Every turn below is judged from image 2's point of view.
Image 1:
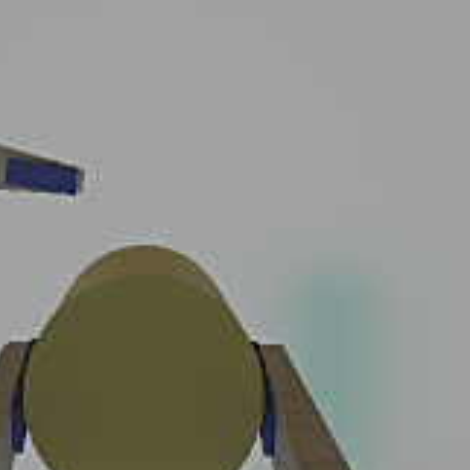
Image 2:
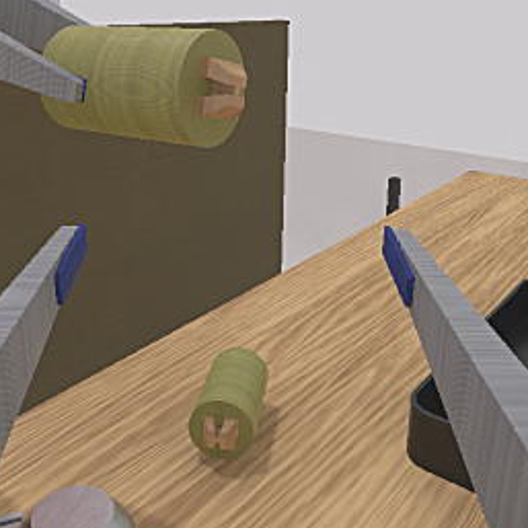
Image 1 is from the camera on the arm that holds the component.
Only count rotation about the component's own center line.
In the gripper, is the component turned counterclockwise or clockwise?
Clockwise
